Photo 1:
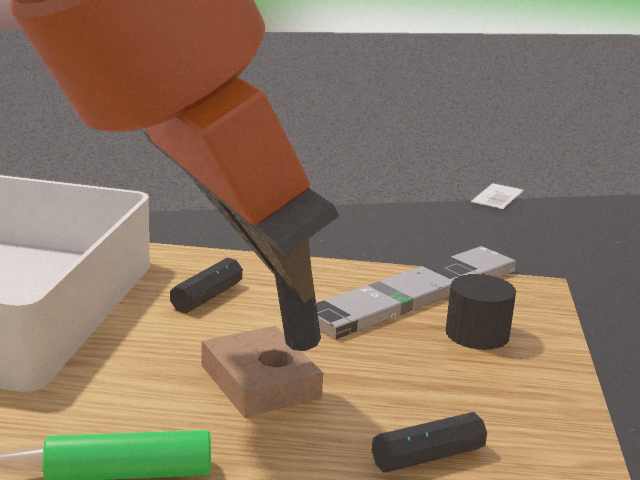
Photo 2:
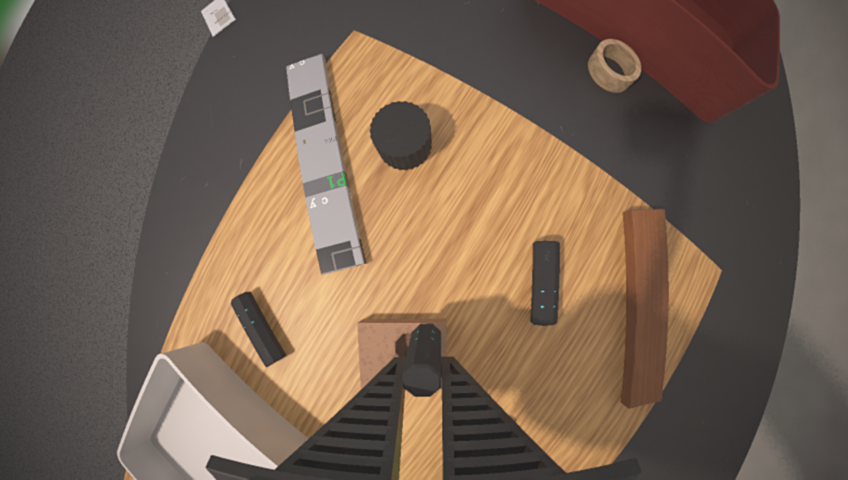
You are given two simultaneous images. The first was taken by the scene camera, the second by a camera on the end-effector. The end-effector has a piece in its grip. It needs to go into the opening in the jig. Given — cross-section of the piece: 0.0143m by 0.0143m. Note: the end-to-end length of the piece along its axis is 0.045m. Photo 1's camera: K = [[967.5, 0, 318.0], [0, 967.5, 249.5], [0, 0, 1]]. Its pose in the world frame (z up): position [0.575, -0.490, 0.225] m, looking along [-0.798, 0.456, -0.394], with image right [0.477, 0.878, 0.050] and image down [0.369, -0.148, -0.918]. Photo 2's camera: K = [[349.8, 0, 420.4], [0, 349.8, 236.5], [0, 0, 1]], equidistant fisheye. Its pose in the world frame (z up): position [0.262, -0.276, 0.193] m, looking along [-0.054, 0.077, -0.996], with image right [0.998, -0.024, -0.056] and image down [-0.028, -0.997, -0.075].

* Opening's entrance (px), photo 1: (275, 358)
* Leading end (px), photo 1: (303, 342)
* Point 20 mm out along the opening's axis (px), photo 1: (277, 317)
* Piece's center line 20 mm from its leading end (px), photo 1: (297, 302)
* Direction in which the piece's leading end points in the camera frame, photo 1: [0.12, 0.88, 0.47]
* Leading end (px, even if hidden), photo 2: (426, 336)
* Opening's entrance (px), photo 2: (409, 347)
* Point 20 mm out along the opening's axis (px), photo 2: (405, 357)
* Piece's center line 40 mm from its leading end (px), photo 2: (422, 375)
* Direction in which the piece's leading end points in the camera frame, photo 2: [0.06, -0.11, 0.99]
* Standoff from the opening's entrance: 10.9 mm
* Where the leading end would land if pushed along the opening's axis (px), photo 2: (427, 332)
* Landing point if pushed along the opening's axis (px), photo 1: (302, 364)
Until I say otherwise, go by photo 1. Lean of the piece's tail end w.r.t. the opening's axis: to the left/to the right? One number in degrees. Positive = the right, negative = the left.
-10
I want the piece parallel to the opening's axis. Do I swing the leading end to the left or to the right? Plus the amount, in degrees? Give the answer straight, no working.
Left, 10°
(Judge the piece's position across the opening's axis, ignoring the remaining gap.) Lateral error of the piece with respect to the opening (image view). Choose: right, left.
Right
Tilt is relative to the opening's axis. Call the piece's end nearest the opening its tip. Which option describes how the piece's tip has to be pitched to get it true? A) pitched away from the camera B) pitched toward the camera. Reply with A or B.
B
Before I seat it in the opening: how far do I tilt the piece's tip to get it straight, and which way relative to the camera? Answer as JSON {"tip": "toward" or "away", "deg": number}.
{"tip": "toward", "deg": 5}
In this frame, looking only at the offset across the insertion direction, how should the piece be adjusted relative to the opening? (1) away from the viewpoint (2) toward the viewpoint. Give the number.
1
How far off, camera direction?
4.7 mm too close to the camera.
